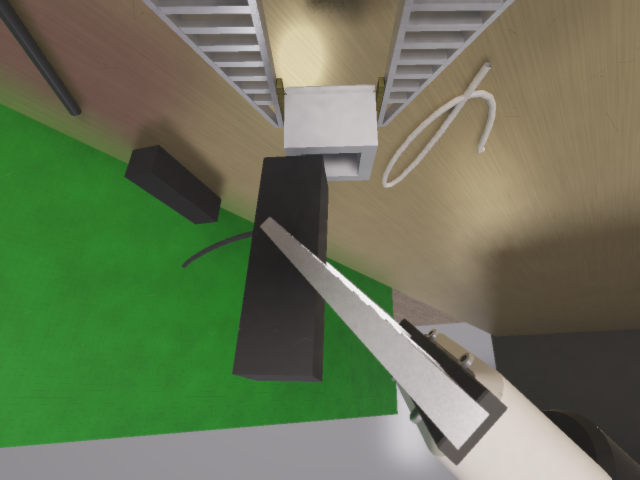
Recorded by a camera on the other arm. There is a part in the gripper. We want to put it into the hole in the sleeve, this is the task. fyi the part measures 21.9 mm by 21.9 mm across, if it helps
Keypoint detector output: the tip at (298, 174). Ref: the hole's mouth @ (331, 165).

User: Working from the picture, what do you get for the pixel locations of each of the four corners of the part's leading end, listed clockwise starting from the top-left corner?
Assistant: (263, 157), (322, 154), (328, 189), (277, 191)

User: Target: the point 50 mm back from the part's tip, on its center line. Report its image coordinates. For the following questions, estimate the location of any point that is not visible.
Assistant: (287, 297)

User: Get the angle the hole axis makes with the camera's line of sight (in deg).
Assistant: 66.4°

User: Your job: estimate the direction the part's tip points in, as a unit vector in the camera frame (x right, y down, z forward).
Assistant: [0.03, -0.89, 0.46]

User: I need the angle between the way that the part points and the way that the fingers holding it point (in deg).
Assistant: 52.1°

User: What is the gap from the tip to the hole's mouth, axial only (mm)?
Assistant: 3 mm

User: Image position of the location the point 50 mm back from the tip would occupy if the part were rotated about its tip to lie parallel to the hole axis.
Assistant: (298, 303)

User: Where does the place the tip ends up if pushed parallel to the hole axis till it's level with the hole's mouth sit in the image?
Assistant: (298, 166)

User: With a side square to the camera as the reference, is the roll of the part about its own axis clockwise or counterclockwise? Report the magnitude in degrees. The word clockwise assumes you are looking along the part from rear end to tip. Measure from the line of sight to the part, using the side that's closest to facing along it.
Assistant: counterclockwise, 13.6°

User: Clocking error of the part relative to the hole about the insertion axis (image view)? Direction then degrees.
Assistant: CCW 4.8 deg

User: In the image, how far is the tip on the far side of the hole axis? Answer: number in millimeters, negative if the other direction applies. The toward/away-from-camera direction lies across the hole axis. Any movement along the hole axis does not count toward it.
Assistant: 1

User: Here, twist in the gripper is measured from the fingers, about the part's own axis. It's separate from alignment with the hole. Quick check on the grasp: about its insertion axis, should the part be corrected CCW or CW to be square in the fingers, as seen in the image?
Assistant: CW

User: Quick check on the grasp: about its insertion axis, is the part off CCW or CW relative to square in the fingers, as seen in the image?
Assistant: CCW

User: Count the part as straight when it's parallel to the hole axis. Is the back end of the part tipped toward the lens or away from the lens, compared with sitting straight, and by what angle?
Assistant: Toward the lens, 15.2°

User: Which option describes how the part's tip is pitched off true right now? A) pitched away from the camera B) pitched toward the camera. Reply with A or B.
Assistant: A

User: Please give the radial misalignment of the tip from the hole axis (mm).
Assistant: 13 mm
